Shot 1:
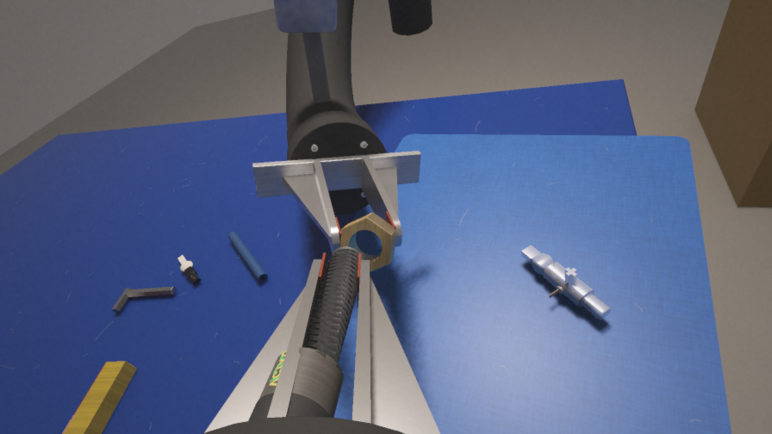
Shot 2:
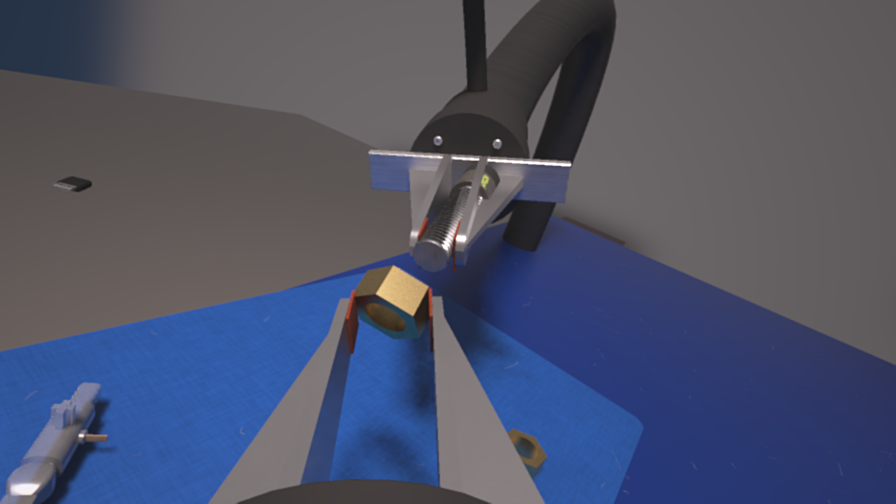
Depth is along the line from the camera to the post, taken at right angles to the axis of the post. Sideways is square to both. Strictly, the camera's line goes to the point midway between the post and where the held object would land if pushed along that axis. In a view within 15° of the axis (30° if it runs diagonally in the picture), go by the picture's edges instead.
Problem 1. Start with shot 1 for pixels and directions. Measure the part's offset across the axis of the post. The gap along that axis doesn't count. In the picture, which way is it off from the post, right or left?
right
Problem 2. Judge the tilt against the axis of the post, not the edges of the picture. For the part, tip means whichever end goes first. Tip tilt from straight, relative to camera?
16° toward the camera.
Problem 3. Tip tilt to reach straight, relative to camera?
16° away from the camera.
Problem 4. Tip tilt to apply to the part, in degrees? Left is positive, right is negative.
-9°
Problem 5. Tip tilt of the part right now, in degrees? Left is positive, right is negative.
+9°
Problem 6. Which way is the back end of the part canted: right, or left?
It's canted right.
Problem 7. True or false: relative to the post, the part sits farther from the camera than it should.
True
